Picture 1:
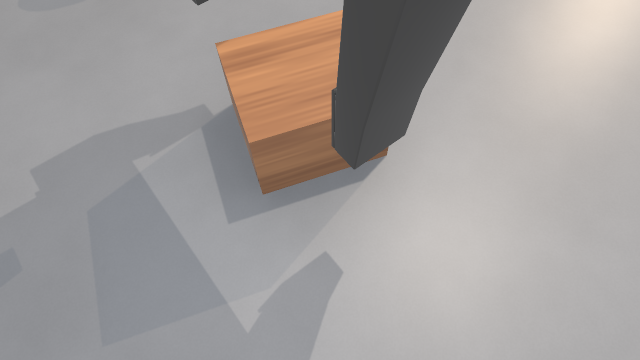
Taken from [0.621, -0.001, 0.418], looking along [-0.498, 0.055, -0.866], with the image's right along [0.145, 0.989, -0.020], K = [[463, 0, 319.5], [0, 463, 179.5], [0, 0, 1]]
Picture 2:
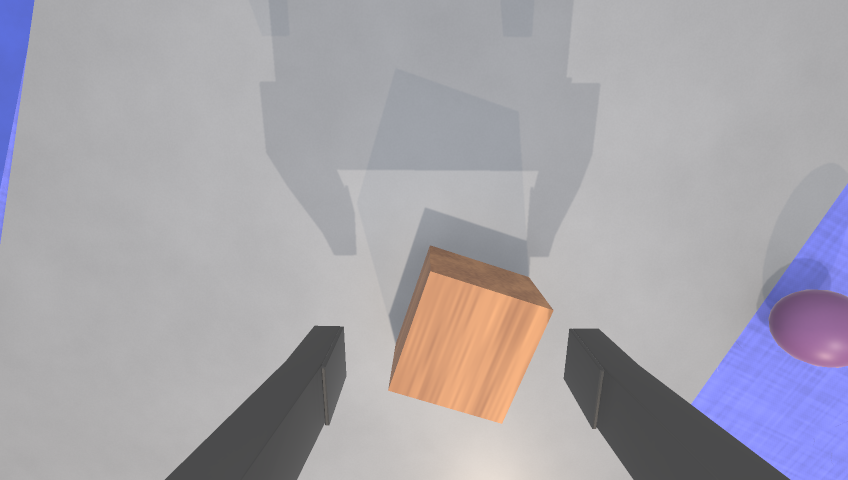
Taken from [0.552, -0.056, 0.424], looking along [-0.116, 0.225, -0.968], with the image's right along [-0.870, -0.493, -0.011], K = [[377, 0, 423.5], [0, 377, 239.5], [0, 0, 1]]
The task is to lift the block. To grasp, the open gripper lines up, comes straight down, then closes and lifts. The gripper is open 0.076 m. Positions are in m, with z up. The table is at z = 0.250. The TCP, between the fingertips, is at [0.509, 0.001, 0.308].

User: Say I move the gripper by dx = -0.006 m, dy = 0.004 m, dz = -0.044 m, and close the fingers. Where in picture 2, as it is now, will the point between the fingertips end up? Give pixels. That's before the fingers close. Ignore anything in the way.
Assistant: [456, 312]

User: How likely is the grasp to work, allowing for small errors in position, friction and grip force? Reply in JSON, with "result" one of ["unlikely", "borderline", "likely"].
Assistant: {"result": "likely"}

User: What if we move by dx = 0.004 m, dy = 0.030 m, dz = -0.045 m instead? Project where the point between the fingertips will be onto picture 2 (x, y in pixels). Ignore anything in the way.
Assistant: [409, 346]

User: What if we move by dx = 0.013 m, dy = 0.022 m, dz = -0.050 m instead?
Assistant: [402, 319]
